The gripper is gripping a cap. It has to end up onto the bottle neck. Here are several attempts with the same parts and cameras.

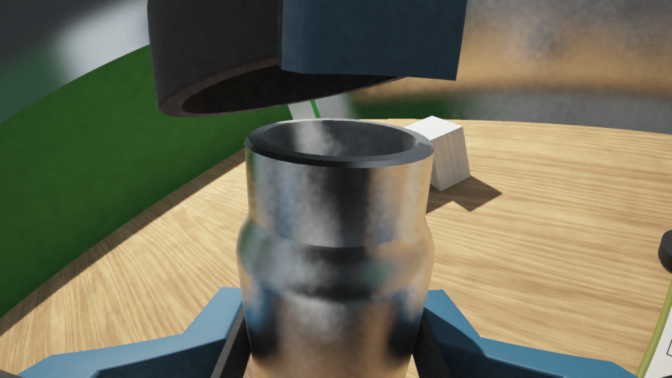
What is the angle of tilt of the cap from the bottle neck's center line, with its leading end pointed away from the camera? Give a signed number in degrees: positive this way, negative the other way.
-13
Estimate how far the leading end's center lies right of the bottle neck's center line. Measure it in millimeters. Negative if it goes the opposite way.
-5
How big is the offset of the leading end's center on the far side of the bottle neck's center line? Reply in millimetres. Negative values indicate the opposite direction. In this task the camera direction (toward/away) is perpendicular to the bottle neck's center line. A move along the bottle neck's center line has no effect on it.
-6
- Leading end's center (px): (300, 87)
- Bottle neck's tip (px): (340, 134)
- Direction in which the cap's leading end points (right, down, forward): [0.18, 0.97, 0.16]

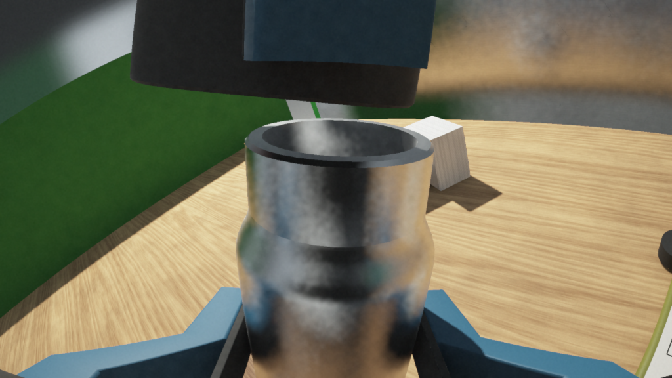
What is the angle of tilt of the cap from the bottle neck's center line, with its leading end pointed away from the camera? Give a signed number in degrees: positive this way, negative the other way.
-1
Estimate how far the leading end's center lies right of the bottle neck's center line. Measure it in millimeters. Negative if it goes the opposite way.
-8
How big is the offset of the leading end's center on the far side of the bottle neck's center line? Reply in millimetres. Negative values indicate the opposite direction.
-6
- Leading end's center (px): (272, 83)
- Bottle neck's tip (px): (340, 134)
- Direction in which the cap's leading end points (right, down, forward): [-0.14, 0.93, 0.34]

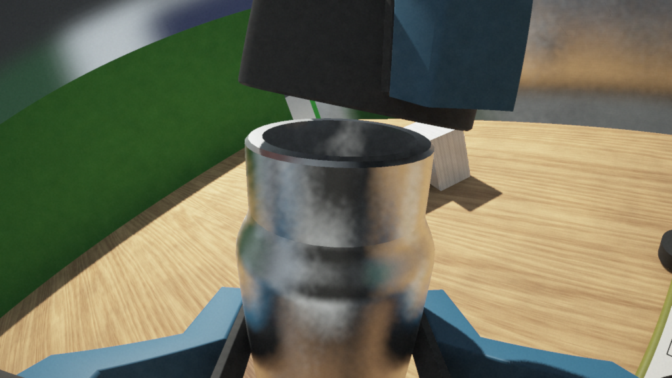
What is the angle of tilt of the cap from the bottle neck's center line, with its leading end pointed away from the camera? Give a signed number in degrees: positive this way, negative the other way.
-4
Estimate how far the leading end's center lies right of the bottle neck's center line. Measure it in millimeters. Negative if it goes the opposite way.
2
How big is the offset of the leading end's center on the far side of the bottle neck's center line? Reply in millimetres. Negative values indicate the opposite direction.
1
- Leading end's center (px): (355, 101)
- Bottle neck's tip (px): (340, 134)
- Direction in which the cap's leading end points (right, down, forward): [-0.19, 0.93, 0.30]

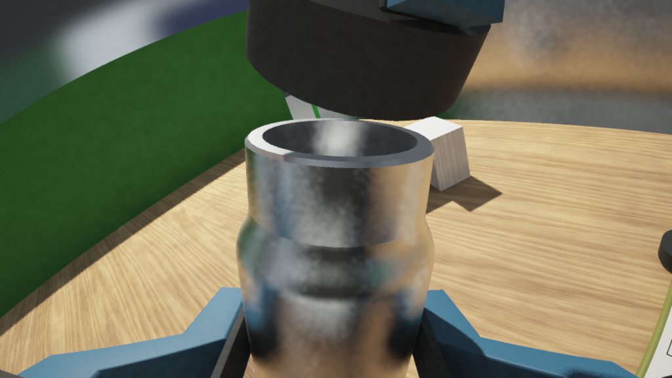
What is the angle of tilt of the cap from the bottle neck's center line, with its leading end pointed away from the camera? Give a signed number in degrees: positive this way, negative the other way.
27
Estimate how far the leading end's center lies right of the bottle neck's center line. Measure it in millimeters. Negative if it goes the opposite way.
2
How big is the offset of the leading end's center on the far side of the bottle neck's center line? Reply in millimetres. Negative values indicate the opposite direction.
6
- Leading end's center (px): (355, 54)
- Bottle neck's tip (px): (340, 134)
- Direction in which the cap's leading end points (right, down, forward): [-0.19, 0.64, 0.75]

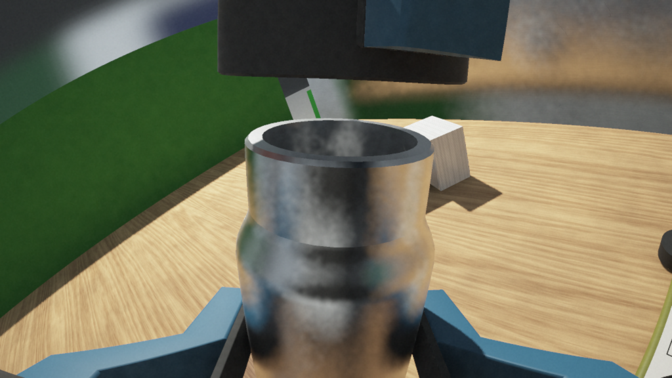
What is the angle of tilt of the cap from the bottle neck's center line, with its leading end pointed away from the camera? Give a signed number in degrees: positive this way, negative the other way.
0
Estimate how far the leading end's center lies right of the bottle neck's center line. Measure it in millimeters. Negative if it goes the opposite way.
0
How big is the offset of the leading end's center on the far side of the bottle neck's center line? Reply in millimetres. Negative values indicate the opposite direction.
0
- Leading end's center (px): (342, 72)
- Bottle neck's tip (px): (340, 134)
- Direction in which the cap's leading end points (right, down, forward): [-0.04, 0.93, 0.37]
